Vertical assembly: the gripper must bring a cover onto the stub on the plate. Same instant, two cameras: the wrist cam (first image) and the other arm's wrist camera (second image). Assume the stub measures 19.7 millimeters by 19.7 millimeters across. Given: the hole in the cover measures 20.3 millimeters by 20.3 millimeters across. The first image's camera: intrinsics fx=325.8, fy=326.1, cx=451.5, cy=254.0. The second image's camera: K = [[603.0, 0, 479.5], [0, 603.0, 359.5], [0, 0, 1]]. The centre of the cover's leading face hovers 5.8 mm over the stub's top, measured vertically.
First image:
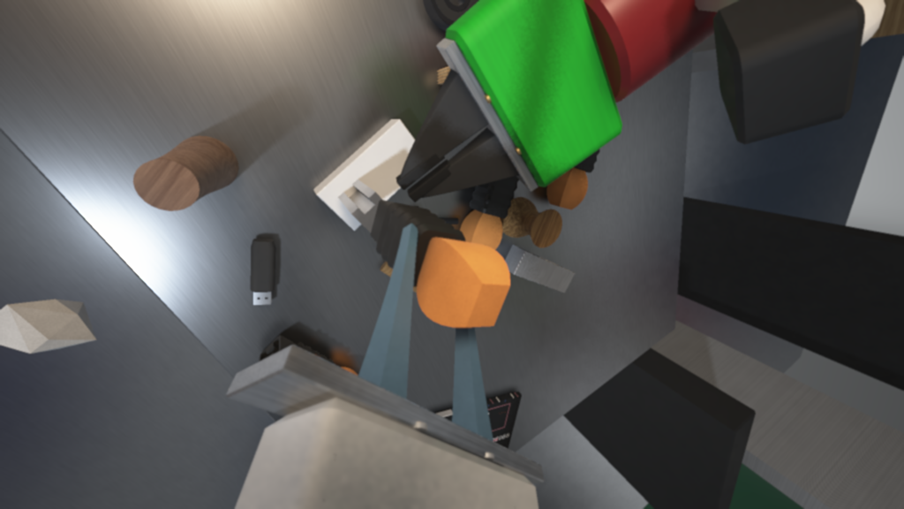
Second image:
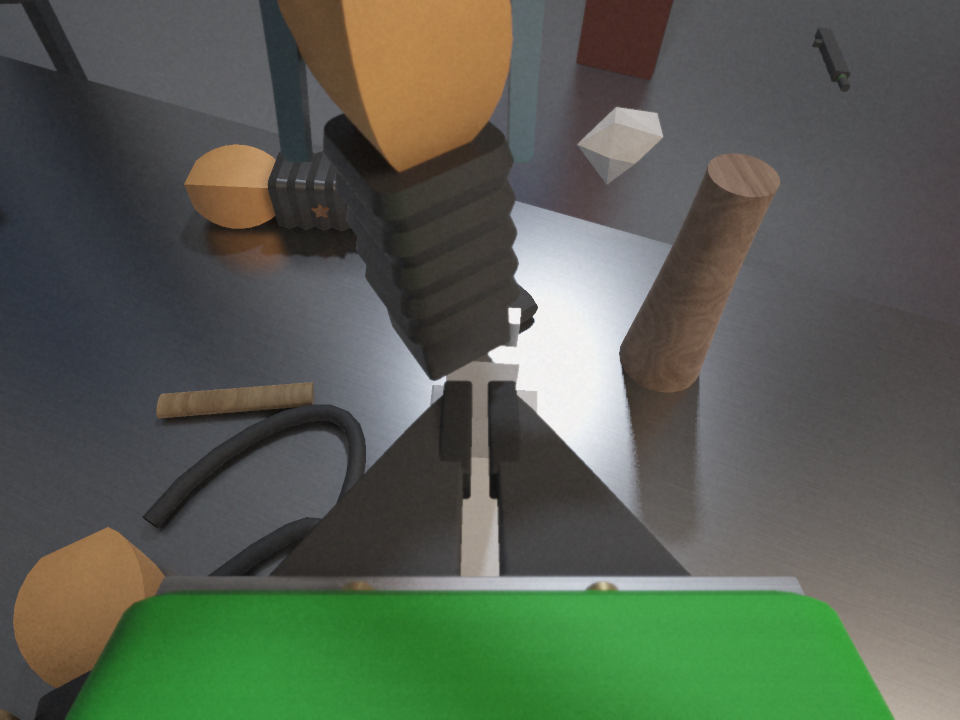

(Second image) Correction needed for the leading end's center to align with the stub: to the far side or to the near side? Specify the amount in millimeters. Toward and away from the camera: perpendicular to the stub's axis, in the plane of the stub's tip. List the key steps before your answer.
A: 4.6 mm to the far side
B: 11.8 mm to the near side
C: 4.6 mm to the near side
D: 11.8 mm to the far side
The second image: leading end at [450, 331], stub at [484, 333]
The first image: leading end at [392, 221], stub at [374, 214]
Let g be the gap along the axis, d the offset away from the second image's camera, and s the offset to the right in the second image
s ≈ -9.1 mm
In the second image it looks -0.2 mm out along the axis: 0.64 g + 0.77 d + 0.03 s = -0.2
In the first image it looks -4.5 mm across the axis (down is positive): 1.0 d - 0.01 s = -4.5
Solving: g = 5.6 mm, d = -4.6 mm
Answer: A
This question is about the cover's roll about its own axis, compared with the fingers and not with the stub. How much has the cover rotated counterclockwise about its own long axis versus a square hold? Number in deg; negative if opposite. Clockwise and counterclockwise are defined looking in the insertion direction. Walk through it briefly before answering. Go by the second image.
Across its leading end, its midline runs from [410, 352] to [488, 311]
Square in the fingers, that would run from [405, 335] to [495, 328]
So it's rolled about 30° counterclockwise
Answer: +30
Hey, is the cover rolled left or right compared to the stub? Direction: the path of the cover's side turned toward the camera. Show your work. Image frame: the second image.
Across its leading end, its midline runs from [410, 352] to [488, 311]
Matched to the stub, that would run from [405, 332] to [495, 330]
So it's rolled about 34° right
Answer: right
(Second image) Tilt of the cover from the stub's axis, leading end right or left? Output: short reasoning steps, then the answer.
Leading end at [450, 331]
50 mm back along its center line: [418, 169]
If it were straight, that would be at [449, 169]
The difference has a component of 31.2 px left
At about 5.1 px/mm, that's 31.2 / 5.1 = 6.1 mm
Its tail end leans asin(6.1 / 50) = 7° that way, so its leading end points right
Answer: right
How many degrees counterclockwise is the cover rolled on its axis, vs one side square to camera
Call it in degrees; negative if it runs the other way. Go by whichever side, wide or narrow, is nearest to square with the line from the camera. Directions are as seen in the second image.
+21
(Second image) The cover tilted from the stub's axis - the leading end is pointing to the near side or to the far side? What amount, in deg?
0 degrees
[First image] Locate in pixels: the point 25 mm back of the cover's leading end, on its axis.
[409, 235]
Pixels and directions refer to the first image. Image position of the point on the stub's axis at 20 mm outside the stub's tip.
[383, 222]
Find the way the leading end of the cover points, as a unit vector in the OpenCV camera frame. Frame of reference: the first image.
[-0.51, -0.41, 0.76]
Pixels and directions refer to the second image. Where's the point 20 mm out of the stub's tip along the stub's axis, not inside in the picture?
[487, 282]
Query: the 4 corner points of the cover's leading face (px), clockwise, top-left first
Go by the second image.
[389, 323], [466, 285], [513, 340], [432, 384]
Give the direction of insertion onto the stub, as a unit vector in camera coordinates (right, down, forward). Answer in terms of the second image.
[-0.04, 0.60, 0.80]
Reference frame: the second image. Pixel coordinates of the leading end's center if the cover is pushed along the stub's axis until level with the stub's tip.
[450, 345]
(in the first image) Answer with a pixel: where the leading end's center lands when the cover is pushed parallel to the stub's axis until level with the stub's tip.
[389, 219]
